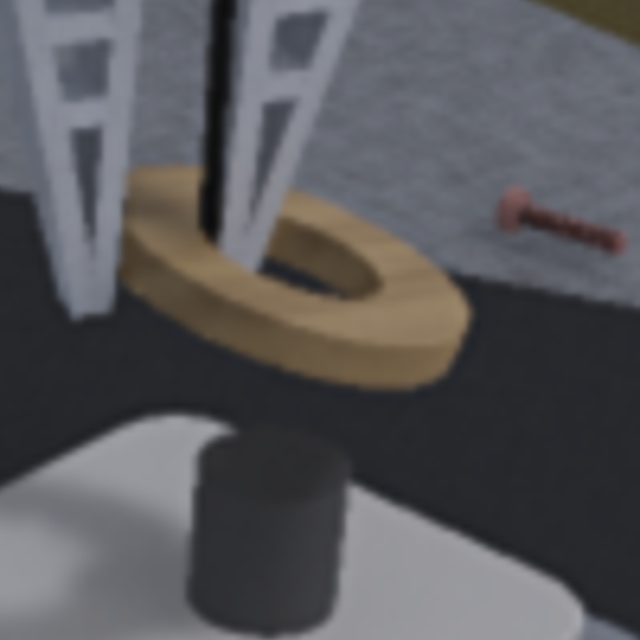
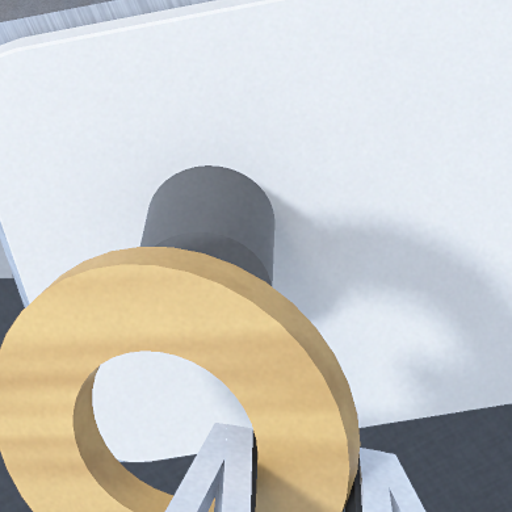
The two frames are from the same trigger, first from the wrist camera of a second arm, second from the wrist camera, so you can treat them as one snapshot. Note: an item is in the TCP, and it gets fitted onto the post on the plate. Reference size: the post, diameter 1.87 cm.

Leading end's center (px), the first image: (273, 293)
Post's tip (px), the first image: (273, 464)
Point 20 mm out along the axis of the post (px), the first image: (287, 314)
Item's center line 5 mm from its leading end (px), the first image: (289, 255)
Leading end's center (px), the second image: (180, 416)
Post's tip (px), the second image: (201, 293)
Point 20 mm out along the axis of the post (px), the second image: (189, 384)
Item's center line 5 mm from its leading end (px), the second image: (164, 438)
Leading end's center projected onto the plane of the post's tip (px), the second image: (193, 319)
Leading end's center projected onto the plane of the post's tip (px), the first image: (260, 447)

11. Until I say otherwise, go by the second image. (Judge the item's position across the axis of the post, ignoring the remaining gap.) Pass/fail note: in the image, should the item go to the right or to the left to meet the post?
To the right

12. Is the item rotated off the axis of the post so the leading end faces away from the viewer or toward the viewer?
Away

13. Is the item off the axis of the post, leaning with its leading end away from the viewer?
Yes

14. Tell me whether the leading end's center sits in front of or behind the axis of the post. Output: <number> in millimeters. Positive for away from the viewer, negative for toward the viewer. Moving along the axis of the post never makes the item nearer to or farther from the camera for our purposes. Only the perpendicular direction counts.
4.3

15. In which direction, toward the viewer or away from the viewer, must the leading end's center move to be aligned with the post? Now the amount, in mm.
Toward, 4.3 mm

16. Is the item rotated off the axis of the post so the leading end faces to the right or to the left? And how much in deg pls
Right, 17°

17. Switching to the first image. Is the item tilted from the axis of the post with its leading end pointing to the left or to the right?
Left
